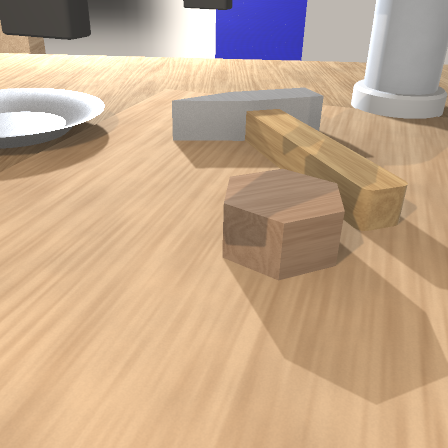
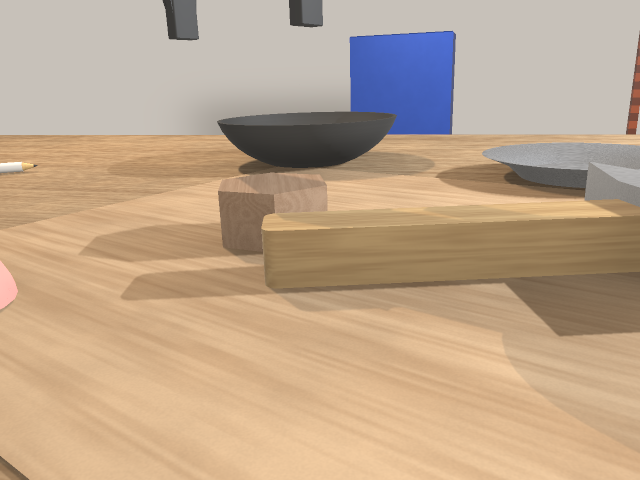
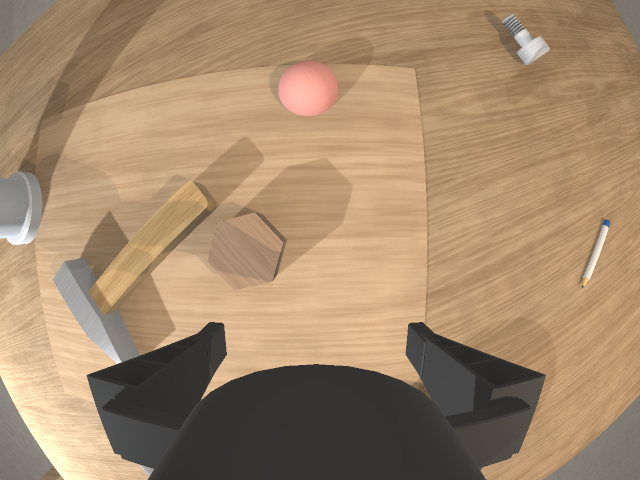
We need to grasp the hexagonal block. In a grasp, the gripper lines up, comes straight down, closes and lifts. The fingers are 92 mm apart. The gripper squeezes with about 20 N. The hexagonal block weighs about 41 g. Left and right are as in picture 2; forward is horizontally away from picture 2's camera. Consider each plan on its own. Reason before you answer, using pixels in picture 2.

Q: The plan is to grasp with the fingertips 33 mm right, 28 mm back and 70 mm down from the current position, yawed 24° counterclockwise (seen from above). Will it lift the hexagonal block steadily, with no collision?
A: Open fingertips: (224, 158) and (380, 158)
Their height above the table: 35 mm
Way in: clear.
Between the pads: nothing. They close 7 mm short of it.
Answer: No.

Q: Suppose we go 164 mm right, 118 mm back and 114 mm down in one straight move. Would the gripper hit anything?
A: Path of the gripper's tip: (239, 33) to (602, 280)
Height above the table: 105 mm to -8 mm
After 168 mm, a finger hits the hammer at (581, 211).
Answer: Yes

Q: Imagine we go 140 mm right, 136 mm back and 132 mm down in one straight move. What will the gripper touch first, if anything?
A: Path of the gripper's tip: (239, 33) to (559, 340)
Height above the table: 105 mm to -27 mm
After 137 mm, a finger hits the hexagonal block at (299, 178).
Answer: The hexagonal block

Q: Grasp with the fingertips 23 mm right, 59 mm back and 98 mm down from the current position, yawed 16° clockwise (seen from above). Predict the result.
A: Open fingertips: (238, 206) and (334, 239)
Their height above the table: 7 mm
Way in: a finger hits the hammer at (330, 211).
Answer: A finger hits the hammer on the way in.
